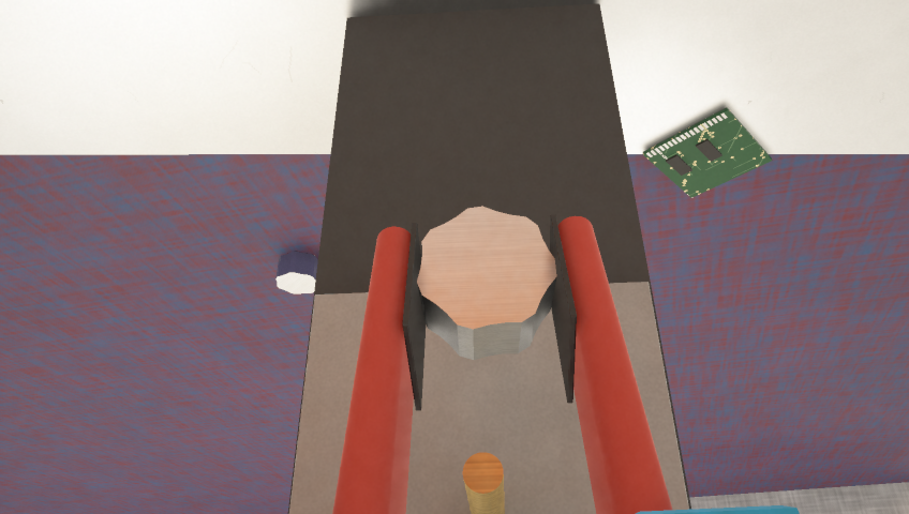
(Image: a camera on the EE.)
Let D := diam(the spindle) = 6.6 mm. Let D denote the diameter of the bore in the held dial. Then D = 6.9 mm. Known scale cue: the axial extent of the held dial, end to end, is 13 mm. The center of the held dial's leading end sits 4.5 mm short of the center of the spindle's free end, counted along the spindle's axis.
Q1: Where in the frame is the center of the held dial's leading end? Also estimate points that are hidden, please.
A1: (485, 300)

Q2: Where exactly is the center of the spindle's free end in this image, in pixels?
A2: (483, 472)

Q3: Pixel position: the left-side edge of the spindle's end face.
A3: (462, 474)

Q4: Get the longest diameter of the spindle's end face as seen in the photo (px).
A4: 41

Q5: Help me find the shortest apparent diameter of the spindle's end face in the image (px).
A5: 40

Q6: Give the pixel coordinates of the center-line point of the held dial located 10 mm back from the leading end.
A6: (486, 274)

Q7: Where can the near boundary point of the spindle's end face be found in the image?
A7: (484, 493)

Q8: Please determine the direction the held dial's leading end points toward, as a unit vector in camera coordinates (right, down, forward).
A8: [0.02, 0.51, 0.86]

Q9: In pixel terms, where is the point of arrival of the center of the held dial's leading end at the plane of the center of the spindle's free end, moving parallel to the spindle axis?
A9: (486, 312)

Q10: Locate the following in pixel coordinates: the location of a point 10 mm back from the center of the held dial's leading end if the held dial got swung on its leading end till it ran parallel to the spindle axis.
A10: (484, 272)

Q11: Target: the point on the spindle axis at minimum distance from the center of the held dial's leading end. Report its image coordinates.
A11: (482, 464)

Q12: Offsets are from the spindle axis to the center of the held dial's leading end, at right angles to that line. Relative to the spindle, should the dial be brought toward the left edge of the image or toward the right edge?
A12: It should be brought toward the left edge.

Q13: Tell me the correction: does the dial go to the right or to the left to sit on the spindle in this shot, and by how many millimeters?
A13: To the left, 2.9 millimeters

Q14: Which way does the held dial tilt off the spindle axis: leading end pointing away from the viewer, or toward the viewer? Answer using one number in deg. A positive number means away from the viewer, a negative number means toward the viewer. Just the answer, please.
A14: 2

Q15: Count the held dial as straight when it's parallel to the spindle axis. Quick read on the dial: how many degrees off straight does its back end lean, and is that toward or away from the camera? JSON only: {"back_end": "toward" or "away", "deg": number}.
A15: {"back_end": "toward", "deg": 2}

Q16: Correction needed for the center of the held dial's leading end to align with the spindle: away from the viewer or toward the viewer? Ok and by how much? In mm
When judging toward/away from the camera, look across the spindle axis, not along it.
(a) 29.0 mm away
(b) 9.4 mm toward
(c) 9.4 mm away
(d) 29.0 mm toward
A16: d

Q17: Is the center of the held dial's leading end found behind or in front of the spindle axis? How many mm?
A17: 29.0 mm behind
